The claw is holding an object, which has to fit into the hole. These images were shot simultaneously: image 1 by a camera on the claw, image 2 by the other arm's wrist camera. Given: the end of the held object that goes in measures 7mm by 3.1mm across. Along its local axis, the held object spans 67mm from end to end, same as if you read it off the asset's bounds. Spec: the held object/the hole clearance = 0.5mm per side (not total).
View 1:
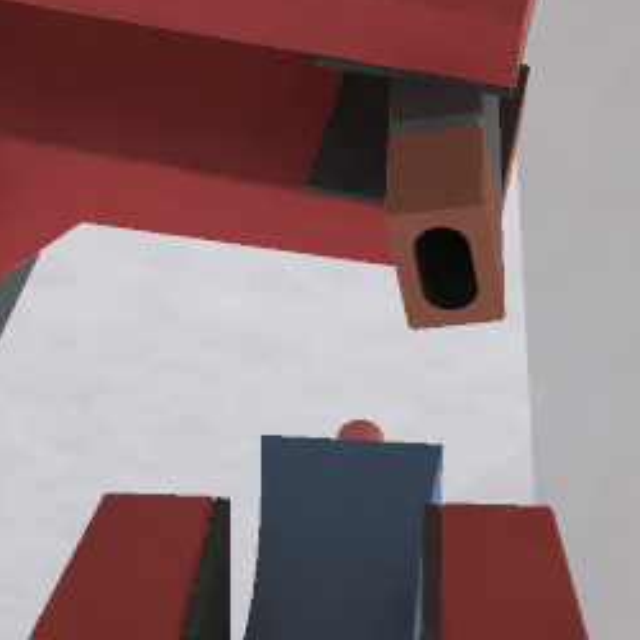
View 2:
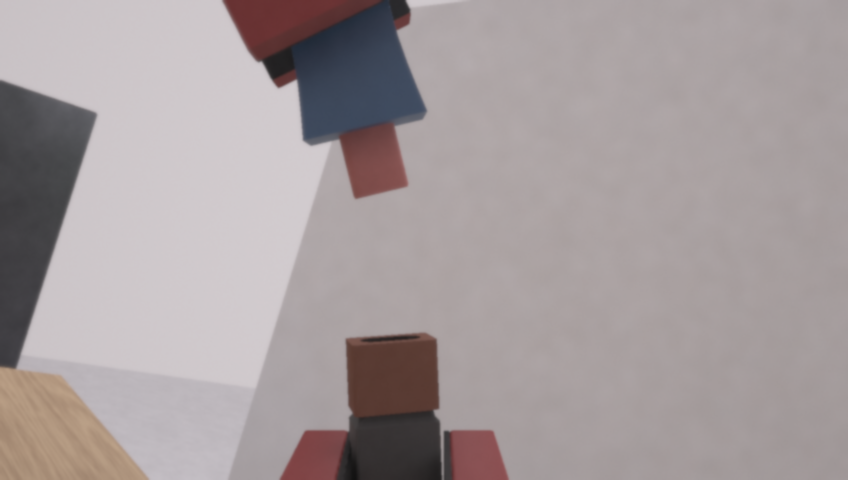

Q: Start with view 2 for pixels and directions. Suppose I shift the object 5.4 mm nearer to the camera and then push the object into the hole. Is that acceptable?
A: No. That move goes the wrong way. Tilt the object's tail end 11.5° to the right and 2.1° further from the camera, pivoting on its tip. Twist it 10.2° anticlockwise, as seen from its tail end. Move the object 5.4 mm further from the camera. Then guide it straight in.
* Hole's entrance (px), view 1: (445, 269)
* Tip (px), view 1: (360, 463)
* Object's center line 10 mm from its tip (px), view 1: (348, 564)
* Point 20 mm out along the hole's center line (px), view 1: (444, 482)
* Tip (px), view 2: (381, 192)
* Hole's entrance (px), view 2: (390, 338)
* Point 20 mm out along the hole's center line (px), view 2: (384, 186)
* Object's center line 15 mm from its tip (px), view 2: (352, 73)
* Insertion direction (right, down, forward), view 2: [0.04, 1.00, 0.02]
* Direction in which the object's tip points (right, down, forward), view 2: [0.23, 0.97, 0.07]
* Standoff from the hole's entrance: 18.9 mm
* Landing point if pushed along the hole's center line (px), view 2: (387, 345)
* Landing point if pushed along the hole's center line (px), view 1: (370, 263)
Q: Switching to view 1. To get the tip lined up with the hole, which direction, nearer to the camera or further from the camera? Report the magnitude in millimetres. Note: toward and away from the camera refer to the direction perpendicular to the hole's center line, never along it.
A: Further, 0.3 mm
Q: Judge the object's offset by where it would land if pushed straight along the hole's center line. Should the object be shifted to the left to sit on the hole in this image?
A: No
